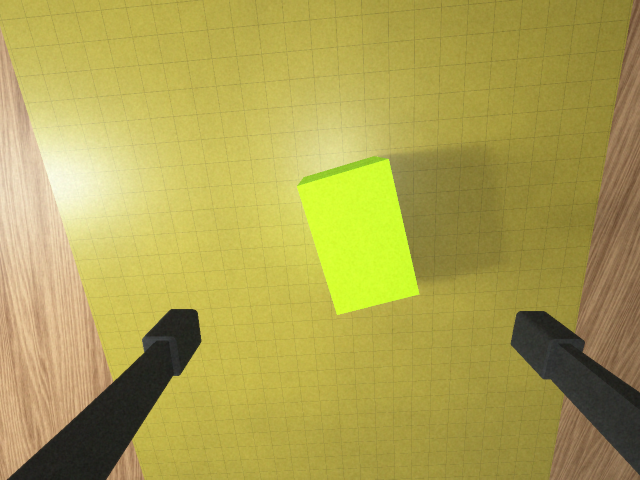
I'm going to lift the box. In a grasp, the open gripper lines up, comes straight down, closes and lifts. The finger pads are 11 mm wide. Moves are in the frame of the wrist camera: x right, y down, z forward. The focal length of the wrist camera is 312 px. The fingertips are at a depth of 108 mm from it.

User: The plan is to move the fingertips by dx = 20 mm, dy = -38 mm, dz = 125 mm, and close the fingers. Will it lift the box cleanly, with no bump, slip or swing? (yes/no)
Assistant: yes
